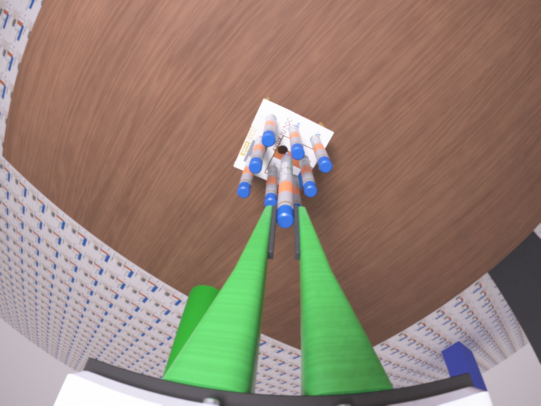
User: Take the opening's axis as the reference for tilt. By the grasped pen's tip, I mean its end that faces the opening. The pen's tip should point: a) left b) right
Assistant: a
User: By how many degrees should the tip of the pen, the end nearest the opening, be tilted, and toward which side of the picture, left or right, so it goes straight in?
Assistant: 2° to the left
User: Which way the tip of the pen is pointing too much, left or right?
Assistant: It points too much to the right.
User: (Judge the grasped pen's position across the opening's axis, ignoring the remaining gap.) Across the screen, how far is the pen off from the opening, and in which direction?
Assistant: 3.9 mm to the right
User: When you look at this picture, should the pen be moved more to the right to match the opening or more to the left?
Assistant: left
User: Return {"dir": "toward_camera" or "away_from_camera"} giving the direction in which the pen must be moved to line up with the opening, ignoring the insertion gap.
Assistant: {"dir": "away_from_camera"}
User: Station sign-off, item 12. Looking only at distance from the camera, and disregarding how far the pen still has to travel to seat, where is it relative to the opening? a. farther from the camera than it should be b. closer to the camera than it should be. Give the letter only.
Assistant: b
